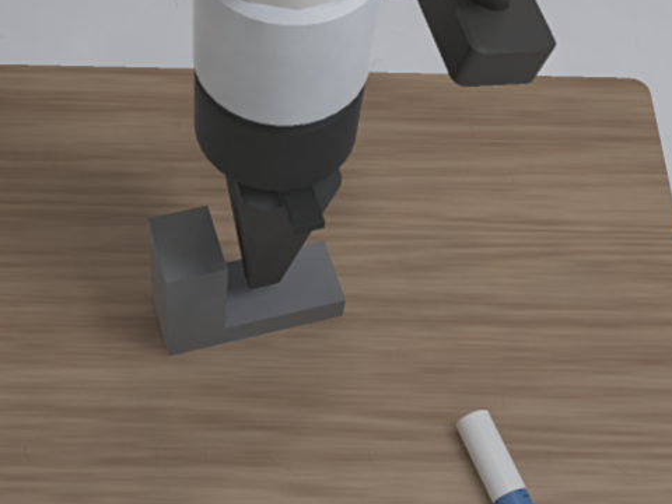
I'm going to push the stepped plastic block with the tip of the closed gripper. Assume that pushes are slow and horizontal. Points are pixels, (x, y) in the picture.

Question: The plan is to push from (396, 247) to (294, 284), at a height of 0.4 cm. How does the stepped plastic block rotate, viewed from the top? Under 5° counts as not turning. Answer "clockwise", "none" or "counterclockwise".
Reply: none
